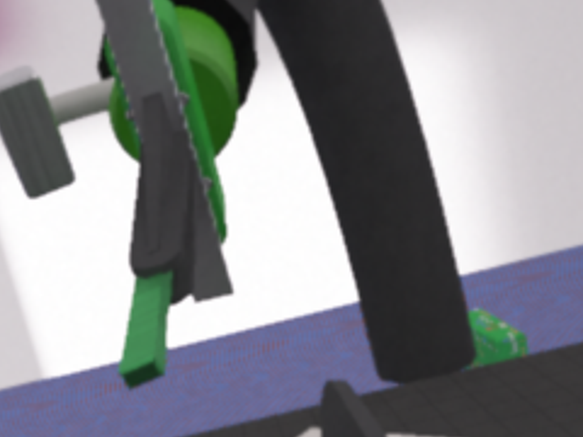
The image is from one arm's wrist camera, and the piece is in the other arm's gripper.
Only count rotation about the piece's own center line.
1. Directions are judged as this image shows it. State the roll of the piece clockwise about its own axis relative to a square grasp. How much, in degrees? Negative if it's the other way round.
-10

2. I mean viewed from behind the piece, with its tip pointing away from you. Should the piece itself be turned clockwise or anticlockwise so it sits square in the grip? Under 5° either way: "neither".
Anticlockwise

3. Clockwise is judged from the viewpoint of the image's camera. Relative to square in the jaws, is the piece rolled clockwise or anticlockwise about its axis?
Anticlockwise
